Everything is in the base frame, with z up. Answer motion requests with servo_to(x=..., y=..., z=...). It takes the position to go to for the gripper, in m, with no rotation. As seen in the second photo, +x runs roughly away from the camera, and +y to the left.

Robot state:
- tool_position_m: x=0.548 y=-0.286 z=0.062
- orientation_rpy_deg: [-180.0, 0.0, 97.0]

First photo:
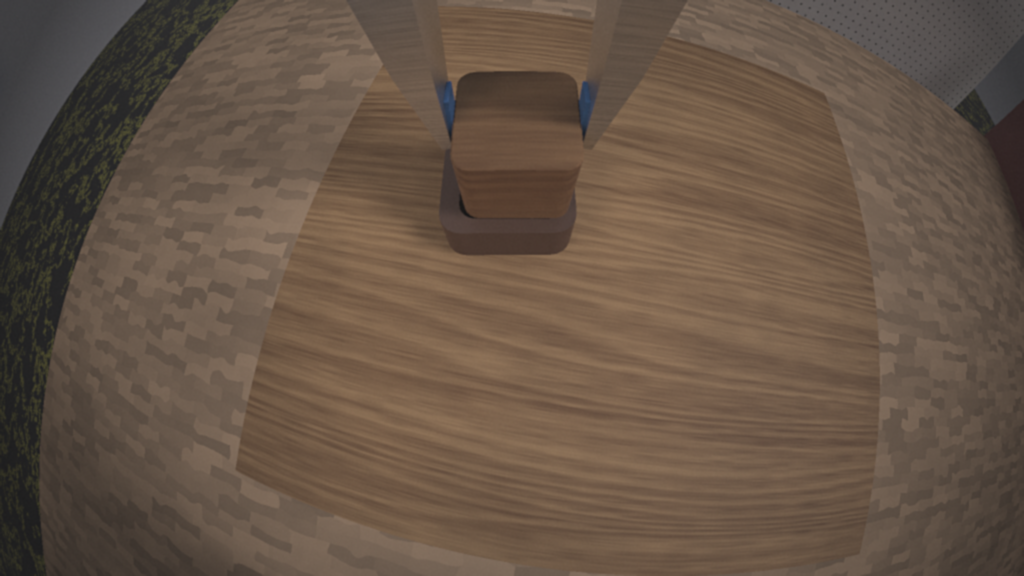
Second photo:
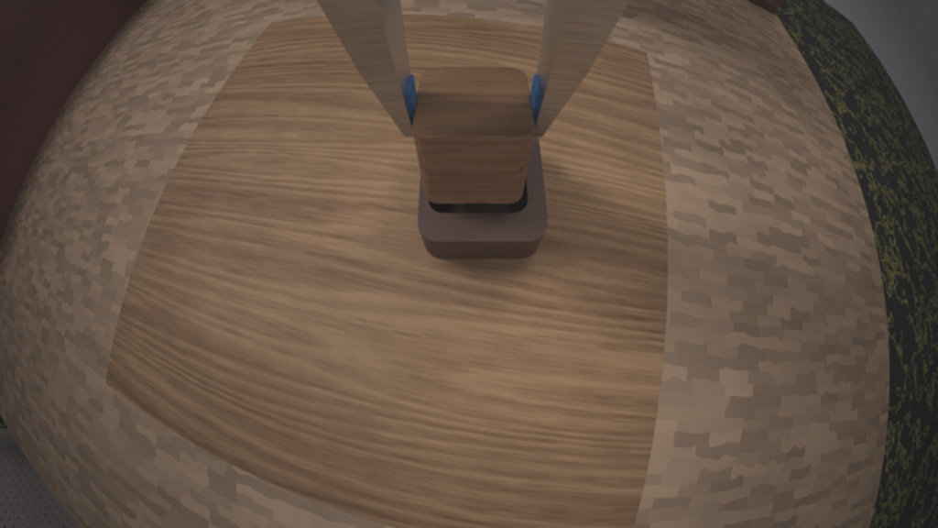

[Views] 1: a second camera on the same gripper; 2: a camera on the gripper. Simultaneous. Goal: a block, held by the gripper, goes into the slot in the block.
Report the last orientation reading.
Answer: [-180.0, 0.0, 97.0]

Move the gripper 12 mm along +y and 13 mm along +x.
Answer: servo_to(x=0.561, y=-0.274, z=0.062)

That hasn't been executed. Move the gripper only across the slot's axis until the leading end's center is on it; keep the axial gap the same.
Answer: servo_to(x=0.547, y=-0.289, z=0.062)
